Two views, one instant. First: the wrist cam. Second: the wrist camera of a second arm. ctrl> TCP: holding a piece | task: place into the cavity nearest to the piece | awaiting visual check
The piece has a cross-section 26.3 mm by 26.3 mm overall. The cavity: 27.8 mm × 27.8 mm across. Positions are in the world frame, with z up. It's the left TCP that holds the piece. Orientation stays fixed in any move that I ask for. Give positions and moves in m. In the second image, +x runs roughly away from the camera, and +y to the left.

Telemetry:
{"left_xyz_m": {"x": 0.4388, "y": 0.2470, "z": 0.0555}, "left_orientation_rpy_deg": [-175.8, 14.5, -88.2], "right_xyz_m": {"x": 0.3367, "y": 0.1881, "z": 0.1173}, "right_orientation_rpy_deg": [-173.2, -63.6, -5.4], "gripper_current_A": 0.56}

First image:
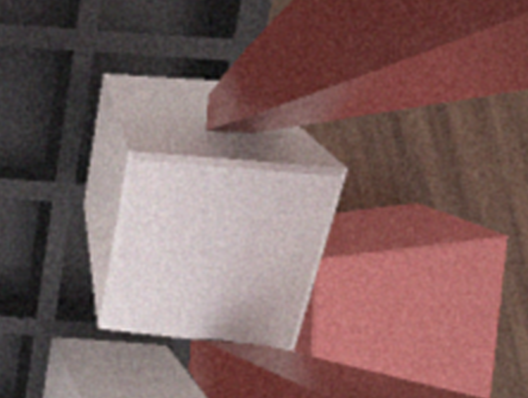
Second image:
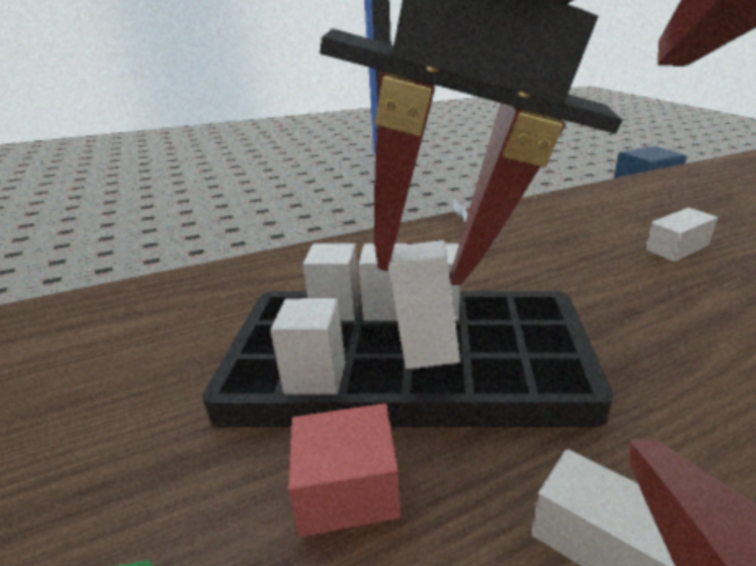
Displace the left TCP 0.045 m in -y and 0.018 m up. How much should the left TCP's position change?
{"x": 0.0000, "y": -0.0450, "z": 0.0180}
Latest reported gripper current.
0.56 A
